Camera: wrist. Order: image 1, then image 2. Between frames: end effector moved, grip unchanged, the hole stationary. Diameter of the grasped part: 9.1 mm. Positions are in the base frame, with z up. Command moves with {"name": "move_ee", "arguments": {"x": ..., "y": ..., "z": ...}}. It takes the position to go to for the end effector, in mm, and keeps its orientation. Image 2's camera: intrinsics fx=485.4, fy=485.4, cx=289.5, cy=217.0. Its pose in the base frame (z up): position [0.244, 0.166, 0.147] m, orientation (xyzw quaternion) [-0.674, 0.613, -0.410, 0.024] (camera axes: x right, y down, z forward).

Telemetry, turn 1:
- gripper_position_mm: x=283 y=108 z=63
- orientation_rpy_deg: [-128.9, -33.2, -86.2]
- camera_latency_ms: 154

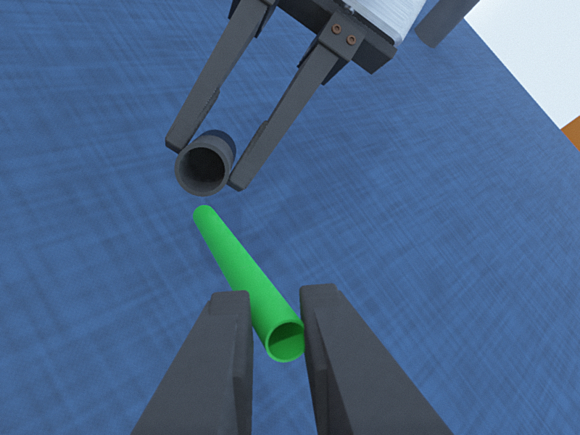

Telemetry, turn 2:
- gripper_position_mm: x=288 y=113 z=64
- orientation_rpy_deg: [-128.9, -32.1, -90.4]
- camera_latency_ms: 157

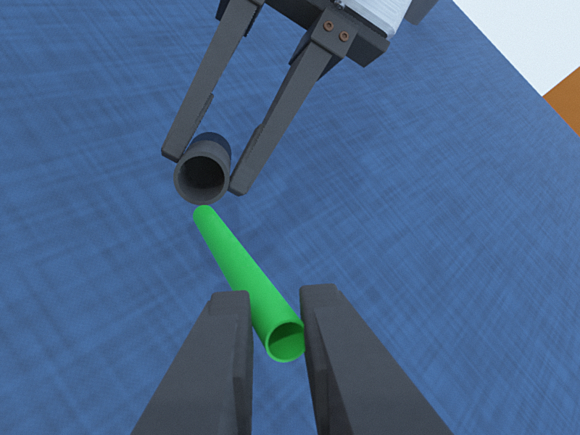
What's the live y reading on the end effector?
113 mm
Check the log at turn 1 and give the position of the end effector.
x=283 y=108 z=63
